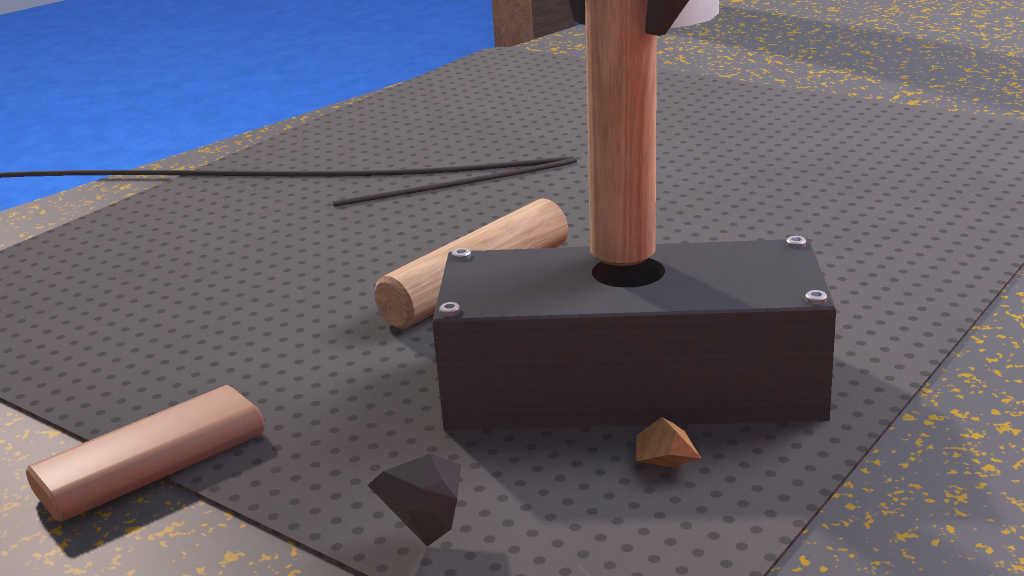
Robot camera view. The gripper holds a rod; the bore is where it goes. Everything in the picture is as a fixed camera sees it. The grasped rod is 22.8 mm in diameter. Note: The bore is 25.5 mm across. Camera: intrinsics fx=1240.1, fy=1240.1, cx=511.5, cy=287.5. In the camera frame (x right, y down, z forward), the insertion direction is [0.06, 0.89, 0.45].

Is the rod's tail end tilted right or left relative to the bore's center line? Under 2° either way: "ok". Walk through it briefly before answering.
Leading end at (622, 254)
50 mm back along its center line: (621, 118)
If it were straight, that would be at (619, 118)
The difference has a component of 2.7 px right
At about 3.01 px/mm, that's 2.7 / 3.01 = 0.9 mm
Its tail end leans asin(0.9 / 50) = 1° that way, so its leading end points left
Final answer: ok

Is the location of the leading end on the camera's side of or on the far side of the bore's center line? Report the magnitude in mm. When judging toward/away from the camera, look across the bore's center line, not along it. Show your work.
Leading end at (622, 254), bore at (628, 271)
Gap along the axis ≈ 3.9 mm
Pushed straight in, it lands at (623, 264)
Its miss has a component of 6.9 px away from the camera
Scale that way ≈ 1.24 px/mm
Offset = 6.9 / 1.24 = 5.6 mm
Final answer: Far side, 5.6 mm

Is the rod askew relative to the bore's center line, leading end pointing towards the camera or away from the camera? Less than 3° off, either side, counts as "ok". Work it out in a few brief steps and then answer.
If it were straight, the rod would be seen about 65° from end-on
It's seen about 65° from end-on
Its tail end leans 65 - 65 = 0°
Final answer: ok

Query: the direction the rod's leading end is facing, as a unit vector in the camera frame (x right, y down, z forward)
[0.05, 0.90, 0.44]
